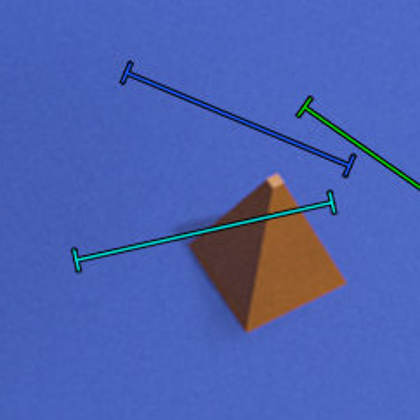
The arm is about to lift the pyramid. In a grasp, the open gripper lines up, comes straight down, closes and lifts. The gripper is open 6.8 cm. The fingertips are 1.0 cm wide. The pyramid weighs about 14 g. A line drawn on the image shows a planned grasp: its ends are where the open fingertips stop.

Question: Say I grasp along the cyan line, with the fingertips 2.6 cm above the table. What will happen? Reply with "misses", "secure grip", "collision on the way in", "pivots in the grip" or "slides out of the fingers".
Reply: secure grip
